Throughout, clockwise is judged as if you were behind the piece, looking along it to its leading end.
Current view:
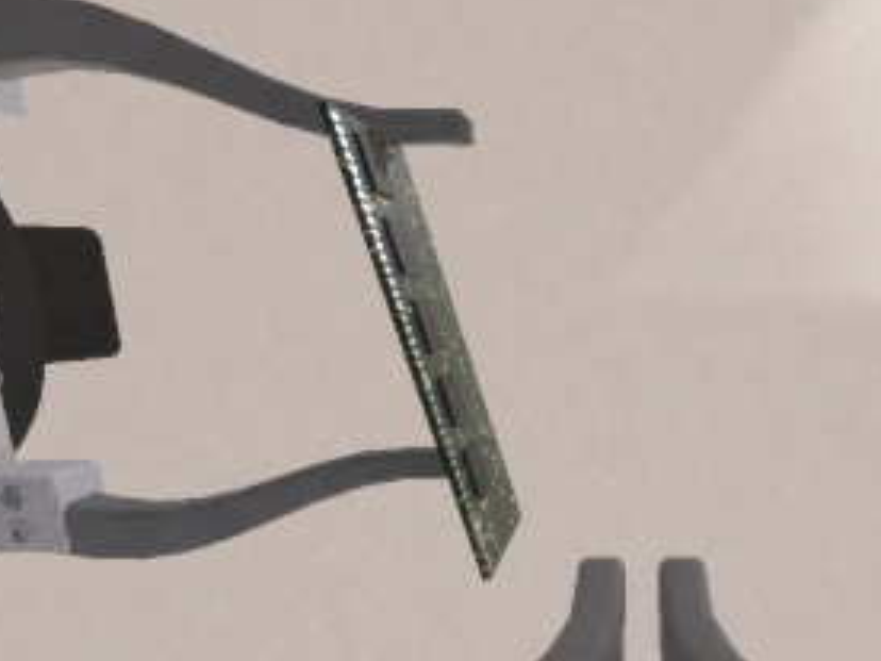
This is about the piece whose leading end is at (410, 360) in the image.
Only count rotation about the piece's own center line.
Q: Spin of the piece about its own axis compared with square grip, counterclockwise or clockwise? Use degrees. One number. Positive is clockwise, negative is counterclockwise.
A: 16
